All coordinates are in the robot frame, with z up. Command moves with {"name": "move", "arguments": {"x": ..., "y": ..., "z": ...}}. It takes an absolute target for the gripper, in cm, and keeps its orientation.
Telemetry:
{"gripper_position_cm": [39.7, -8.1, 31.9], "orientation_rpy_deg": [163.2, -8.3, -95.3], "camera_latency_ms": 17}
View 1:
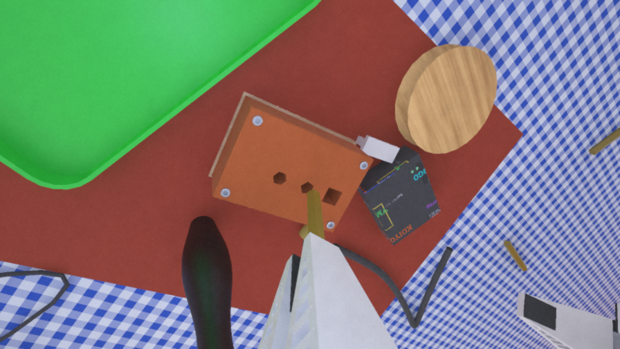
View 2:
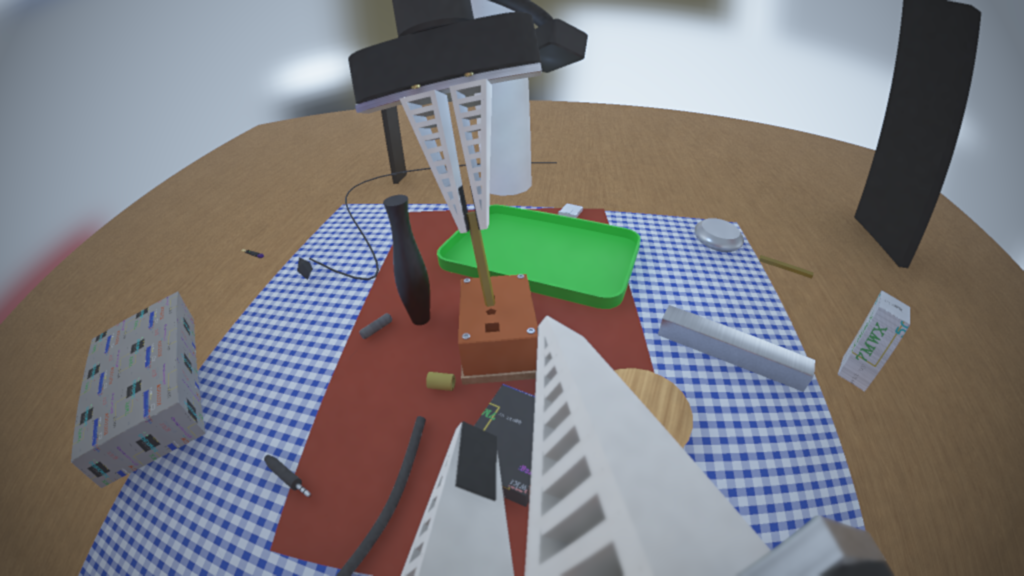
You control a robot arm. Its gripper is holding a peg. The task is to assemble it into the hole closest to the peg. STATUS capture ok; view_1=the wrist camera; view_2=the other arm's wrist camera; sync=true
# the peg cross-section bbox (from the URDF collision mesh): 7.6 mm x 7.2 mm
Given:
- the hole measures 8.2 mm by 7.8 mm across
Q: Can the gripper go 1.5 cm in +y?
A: {"name": "move", "arguments": {"x": 39.7, "y": -6.6, "z": 31.9}}
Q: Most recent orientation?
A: [163.2, -8.3, -95.3]
